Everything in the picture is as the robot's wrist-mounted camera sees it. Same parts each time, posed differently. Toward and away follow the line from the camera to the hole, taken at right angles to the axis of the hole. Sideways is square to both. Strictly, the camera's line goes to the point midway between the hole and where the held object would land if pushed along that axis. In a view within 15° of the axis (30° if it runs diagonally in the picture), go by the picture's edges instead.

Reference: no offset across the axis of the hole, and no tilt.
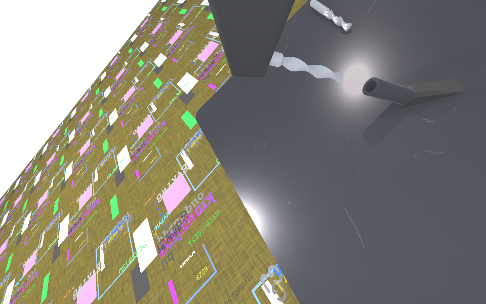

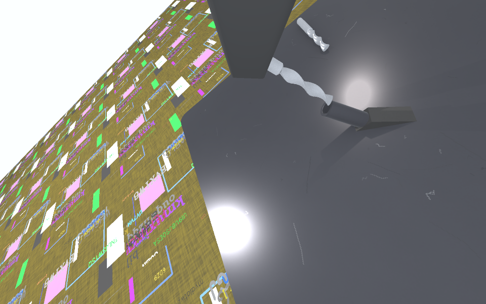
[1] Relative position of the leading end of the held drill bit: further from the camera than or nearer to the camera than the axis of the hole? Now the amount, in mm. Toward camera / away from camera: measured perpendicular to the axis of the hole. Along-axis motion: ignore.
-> nearer, 2 mm
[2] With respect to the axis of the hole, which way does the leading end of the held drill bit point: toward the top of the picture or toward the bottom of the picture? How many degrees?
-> down, 10°
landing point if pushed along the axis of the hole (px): (331, 101)

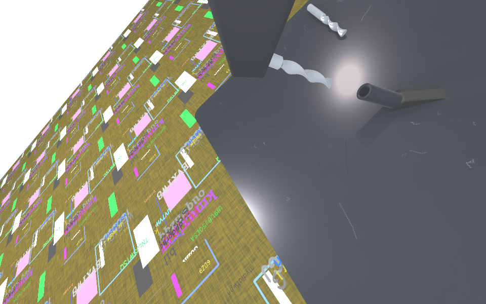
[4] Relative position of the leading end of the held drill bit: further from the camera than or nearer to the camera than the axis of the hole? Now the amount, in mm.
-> further, 1 mm
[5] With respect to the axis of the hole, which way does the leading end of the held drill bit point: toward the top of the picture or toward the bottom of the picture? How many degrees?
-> down, 4°
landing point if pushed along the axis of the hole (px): (361, 92)

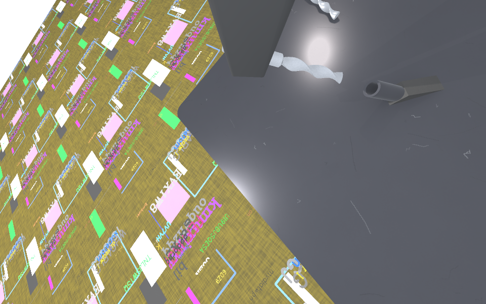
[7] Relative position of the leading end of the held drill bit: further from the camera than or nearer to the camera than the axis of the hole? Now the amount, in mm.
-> further, 2 mm
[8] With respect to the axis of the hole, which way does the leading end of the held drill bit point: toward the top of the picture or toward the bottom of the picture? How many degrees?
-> down, 2°
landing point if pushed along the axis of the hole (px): (369, 84)

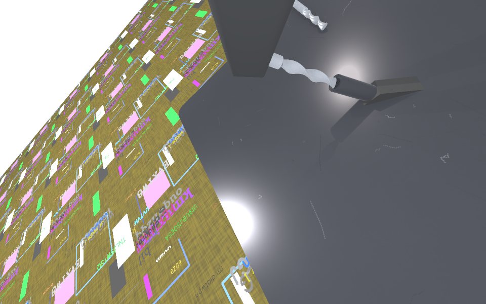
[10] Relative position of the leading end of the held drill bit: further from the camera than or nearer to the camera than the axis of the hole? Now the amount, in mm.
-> nearer, 3 mm
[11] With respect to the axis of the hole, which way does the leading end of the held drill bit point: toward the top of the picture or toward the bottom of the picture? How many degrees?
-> down, 3°
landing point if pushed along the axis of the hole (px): (338, 84)
